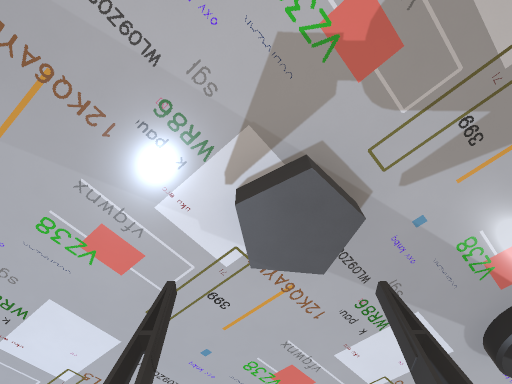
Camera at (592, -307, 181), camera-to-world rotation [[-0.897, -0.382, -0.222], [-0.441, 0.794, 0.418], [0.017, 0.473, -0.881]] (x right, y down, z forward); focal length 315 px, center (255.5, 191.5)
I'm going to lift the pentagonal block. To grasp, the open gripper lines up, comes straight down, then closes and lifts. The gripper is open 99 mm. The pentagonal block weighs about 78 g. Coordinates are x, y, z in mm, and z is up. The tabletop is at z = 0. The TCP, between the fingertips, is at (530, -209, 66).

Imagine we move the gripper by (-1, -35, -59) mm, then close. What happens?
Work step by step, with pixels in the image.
Open fingertips: (217, 177) and (378, 178)
Their height above the table: 7 mm
Way in: clear.
The fingers overlap it by 13 mm from their tips.
They meet a corner or a slope.
That's too steep for friction to hold.
Answer: It slips out as the fingers close.
